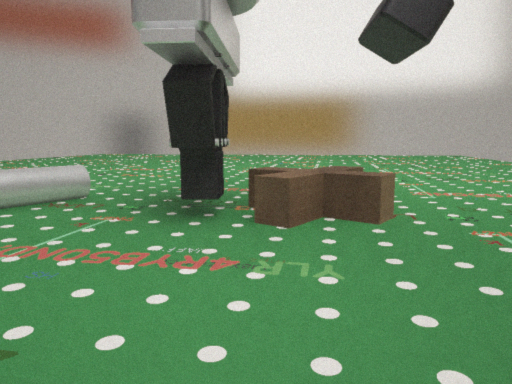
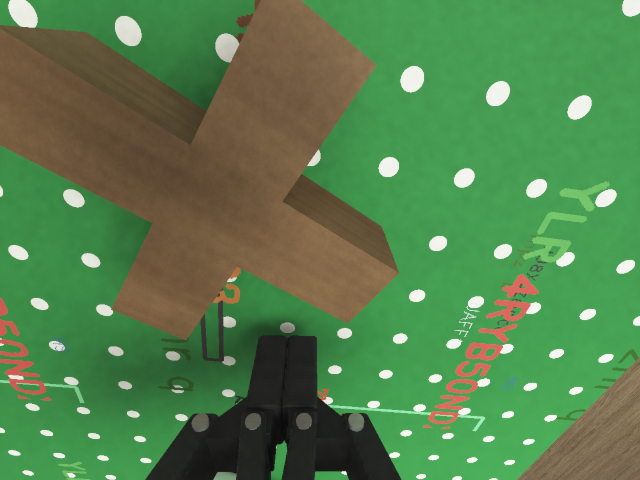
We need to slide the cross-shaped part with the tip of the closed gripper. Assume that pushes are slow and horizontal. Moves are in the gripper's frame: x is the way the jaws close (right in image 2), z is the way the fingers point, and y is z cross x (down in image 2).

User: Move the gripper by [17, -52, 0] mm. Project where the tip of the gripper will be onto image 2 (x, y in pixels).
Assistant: [336, 244]

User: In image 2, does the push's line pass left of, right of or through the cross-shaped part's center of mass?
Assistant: Right of it

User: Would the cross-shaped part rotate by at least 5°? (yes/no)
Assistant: yes

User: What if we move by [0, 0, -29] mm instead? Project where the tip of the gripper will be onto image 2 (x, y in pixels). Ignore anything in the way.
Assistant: [282, 431]

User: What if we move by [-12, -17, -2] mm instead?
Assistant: [254, 327]
